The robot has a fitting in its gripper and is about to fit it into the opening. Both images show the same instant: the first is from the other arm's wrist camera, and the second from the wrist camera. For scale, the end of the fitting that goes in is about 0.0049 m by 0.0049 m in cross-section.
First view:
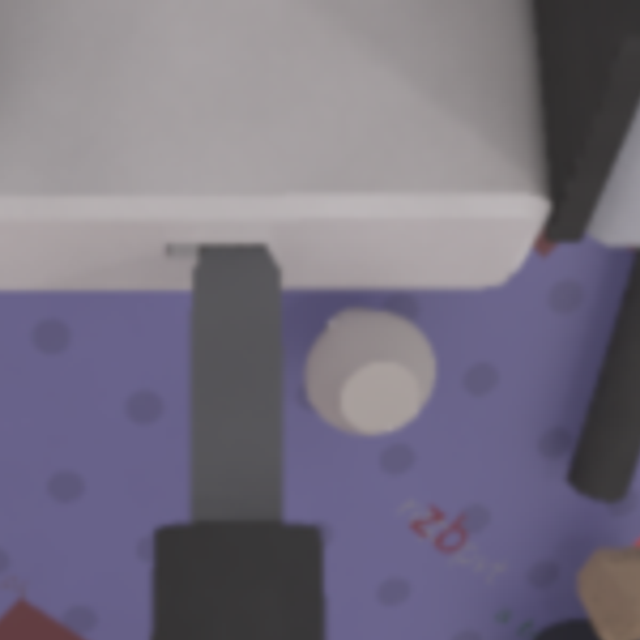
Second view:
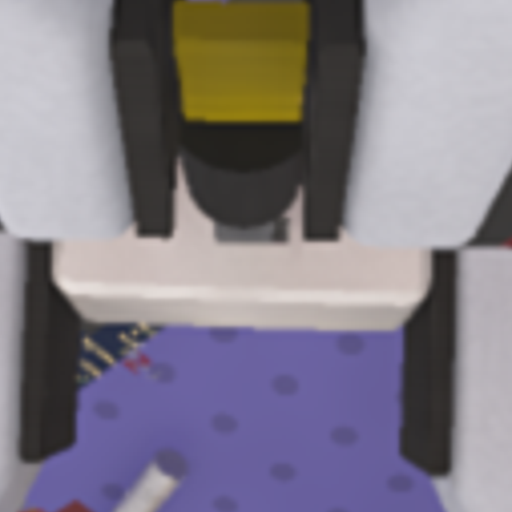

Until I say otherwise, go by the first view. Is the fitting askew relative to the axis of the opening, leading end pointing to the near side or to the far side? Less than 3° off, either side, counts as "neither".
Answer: neither
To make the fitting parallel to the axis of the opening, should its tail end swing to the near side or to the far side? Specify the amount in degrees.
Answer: 0.0°
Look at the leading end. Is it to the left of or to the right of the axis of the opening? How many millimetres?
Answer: Right, 1 mm
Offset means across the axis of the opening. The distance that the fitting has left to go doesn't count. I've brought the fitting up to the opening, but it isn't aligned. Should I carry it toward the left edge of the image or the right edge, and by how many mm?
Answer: The left edge, 1 mm
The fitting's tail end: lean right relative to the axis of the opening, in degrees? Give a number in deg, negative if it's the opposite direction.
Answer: 0.0
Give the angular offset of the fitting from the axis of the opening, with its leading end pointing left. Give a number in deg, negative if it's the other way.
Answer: 0.0
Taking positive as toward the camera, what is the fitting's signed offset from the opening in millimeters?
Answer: +1 mm
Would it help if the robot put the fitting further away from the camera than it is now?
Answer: Yes
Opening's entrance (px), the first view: (217, 260)
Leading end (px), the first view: (237, 257)
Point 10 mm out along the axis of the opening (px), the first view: (217, 434)
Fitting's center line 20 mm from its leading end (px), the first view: (238, 618)
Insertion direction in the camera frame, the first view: [0.00, -0.94, 0.34]
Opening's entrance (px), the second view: (257, 210)
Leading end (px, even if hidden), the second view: (244, 220)
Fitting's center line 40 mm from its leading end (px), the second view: (242, 72)
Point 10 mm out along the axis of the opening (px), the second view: (258, 182)
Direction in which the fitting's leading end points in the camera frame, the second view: [0.00, 0.24, 0.97]
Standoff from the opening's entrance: 0 mm
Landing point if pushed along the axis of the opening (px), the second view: (244, 220)
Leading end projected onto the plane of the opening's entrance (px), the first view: (237, 254)
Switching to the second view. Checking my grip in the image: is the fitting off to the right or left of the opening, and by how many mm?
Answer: Left, 1 mm
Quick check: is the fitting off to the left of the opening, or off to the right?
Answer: It's off to the left.
